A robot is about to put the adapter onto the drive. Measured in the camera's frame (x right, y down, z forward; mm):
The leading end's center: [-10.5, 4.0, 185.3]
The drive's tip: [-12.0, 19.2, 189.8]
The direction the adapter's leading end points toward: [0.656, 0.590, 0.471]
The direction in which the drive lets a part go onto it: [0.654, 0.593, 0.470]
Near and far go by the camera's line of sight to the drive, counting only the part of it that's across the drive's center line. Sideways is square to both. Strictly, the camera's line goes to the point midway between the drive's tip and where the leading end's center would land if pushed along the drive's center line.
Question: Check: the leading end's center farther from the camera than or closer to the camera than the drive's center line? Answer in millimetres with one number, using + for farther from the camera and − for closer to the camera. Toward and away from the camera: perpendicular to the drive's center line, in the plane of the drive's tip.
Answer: -0.9

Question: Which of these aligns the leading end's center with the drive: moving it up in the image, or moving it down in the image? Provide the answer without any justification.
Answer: down

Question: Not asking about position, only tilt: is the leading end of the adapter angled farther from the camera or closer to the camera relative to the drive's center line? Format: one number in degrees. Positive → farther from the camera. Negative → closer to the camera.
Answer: 0
